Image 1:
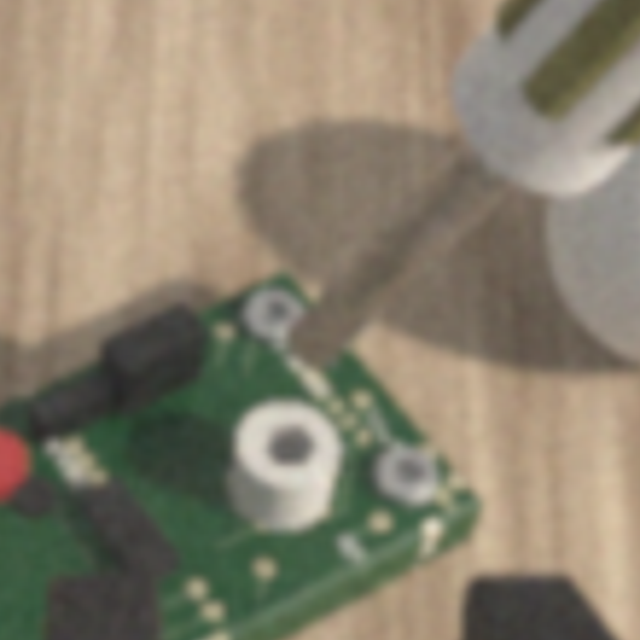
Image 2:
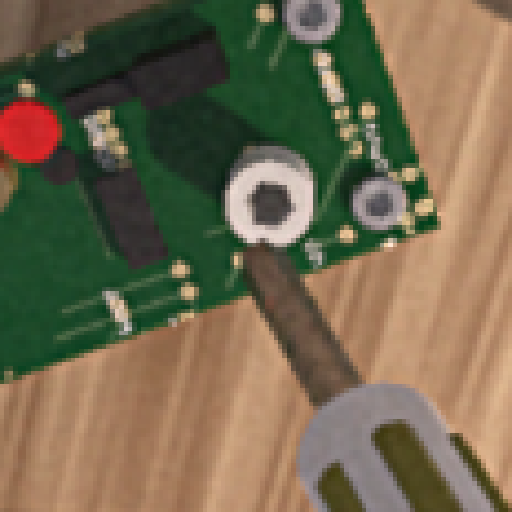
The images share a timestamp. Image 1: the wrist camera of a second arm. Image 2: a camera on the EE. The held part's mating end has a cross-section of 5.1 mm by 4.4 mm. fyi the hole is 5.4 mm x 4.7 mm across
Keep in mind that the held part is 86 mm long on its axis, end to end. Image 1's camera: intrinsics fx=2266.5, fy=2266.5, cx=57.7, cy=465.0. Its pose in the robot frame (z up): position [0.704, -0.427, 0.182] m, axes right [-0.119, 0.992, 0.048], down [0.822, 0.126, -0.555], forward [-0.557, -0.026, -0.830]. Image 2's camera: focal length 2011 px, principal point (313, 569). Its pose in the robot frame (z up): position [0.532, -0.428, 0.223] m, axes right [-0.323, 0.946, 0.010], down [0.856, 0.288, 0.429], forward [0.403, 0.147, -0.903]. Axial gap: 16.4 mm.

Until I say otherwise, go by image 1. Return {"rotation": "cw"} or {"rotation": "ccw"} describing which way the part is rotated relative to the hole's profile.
{"rotation": "cw"}
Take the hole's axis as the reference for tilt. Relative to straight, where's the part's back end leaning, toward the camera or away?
It's leaning toward the camera.
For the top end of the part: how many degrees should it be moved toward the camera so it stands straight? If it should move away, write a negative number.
-3°
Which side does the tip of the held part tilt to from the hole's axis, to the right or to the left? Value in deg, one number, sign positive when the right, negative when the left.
-19
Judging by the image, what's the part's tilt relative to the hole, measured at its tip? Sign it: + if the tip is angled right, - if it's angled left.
-19°
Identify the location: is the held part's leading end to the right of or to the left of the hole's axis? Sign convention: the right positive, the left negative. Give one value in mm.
-0.2
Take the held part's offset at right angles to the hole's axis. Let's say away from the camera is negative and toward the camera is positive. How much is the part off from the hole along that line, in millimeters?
+1.4 mm
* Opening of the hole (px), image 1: (288, 444)
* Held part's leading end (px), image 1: (309, 347)
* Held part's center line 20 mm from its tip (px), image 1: (425, 226)
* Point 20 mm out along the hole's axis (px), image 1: (320, 308)
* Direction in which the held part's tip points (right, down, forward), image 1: [-0.35, 0.42, 0.84]
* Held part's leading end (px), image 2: (260, 260)
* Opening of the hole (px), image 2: (269, 205)
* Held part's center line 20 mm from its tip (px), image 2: (318, 359)
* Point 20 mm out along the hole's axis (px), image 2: (267, 260)
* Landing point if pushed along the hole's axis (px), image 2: (262, 215)
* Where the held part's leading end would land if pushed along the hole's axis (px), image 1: (284, 456)
